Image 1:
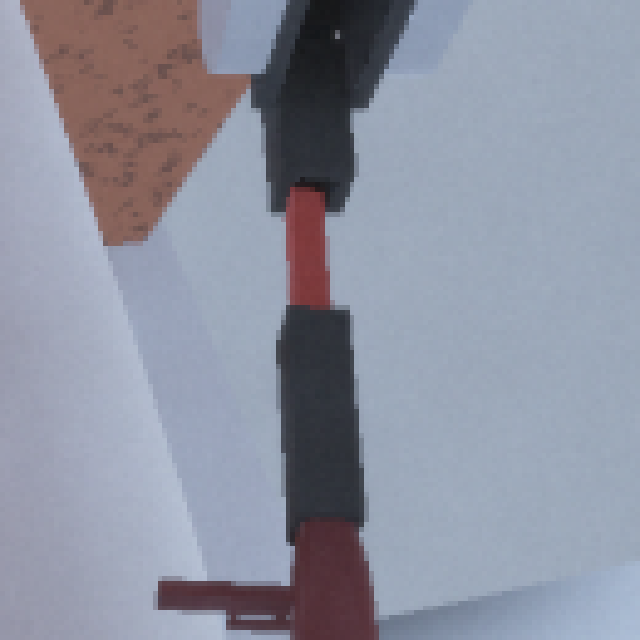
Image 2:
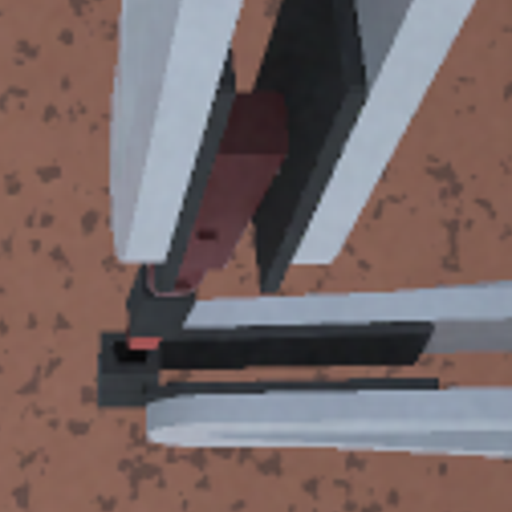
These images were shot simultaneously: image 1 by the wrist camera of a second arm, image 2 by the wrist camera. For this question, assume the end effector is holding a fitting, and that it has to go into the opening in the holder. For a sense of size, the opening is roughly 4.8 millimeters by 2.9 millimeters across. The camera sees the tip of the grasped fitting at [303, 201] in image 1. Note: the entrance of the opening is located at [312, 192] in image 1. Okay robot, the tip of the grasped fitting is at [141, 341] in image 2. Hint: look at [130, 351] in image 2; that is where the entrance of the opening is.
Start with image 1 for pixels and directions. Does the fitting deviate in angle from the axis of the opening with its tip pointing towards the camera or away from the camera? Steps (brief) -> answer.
If it were straight, the fitting would be seen about 64° from end-on
It's seen about 59° from end-on
Its rear end leans 64 - 59 = 5° towards the camera, so its tip points away from the camera
Final answer: away

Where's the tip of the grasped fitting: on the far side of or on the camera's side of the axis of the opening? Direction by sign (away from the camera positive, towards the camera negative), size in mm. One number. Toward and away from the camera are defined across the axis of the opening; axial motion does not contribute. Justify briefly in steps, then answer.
Image 1: tip at [303, 201], opening at [312, 192]
Image 2: tip at [141, 341], opening at [130, 351]
Let g be the gap along the axis, d the offset away from image 1's camera, and s the offset to the right in image 1
s ≈ -0.7 mm
In image 1 it looks 0.6 mm out along the axis: 0.9 g + 0.44 d = 0.6
In image 2 it looks 1.2 mm across the axis (right is positive): -0.92 d + 0.38 s = 1.2
Solving: g = 1.4 mm, d = -1.6 mm
Final answer: -1.6

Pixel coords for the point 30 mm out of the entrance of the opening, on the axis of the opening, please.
[352, 588]

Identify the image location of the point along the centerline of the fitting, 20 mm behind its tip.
[320, 451]

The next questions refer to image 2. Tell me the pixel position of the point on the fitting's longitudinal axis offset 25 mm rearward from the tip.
[168, 282]

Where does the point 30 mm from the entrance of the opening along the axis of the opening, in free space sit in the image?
[141, 291]

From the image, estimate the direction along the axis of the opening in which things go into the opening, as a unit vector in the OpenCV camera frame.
[0.11, 0.34, 0.93]

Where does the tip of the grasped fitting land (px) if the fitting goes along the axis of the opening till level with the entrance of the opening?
[141, 343]

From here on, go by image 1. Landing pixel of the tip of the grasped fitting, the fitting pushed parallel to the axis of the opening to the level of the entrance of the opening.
[301, 184]

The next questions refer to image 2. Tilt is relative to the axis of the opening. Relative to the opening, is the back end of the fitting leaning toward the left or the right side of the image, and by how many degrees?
Toward the right side, 4 degrees
